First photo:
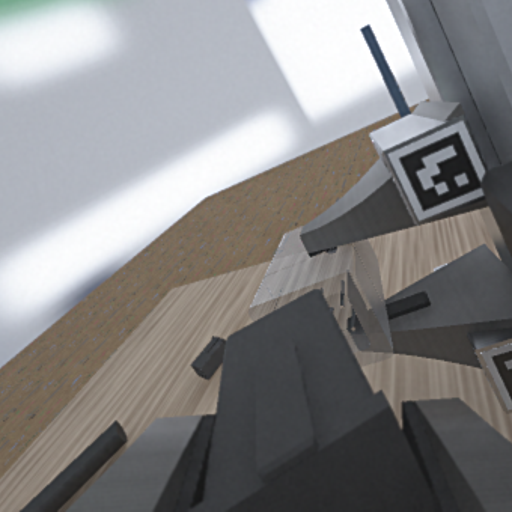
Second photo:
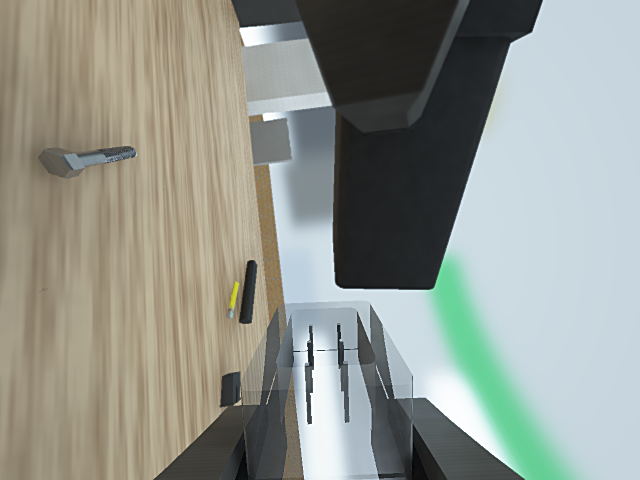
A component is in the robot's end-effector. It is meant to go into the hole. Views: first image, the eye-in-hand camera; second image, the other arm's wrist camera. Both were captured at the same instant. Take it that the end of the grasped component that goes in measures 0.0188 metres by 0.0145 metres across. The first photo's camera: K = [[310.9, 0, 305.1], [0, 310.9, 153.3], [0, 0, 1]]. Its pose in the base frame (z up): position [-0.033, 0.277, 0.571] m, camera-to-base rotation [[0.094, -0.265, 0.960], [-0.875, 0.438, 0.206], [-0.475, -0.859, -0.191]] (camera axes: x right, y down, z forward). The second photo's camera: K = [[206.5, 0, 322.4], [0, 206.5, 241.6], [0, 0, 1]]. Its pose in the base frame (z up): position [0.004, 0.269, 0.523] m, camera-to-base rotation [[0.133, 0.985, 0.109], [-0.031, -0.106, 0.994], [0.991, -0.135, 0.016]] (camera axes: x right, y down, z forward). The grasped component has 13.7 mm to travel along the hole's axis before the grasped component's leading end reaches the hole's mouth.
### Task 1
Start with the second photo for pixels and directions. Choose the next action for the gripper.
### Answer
Swing the component's back end 4 deg left and 20 deg to the far side, pivoting on its tip. Twist it 2 deg counterclockwise, as seen from its back end. Move the component 0.009 m left and 0.001 m to the near side. Then push it straight in.
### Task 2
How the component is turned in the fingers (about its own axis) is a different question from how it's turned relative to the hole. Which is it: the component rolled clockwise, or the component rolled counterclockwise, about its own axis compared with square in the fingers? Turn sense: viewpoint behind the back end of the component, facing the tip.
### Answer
counterclockwise
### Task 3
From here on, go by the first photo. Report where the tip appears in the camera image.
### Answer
(289, 345)
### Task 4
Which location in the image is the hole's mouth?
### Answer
(319, 332)
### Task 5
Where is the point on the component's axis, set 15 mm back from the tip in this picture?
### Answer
(302, 413)
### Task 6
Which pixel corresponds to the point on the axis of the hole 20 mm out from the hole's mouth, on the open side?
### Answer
(307, 422)
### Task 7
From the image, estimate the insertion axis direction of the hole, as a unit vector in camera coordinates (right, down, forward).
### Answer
[0.14, -0.18, 0.97]
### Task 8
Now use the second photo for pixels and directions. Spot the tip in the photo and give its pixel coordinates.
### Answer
(373, 256)
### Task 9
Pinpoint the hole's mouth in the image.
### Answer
(324, 330)
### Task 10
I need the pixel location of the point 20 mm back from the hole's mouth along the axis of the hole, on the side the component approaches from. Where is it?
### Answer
(320, 224)
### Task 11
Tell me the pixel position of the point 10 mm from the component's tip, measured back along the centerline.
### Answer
(380, 203)
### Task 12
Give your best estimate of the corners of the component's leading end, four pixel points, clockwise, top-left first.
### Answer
(332, 234), (397, 235), (437, 291), (335, 290)
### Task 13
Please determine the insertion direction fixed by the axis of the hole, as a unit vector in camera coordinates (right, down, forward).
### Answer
[0.04, 0.99, 0.11]
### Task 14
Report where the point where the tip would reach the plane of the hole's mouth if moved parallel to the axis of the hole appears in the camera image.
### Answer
(373, 328)
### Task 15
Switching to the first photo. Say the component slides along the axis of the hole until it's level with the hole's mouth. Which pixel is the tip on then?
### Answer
(300, 297)
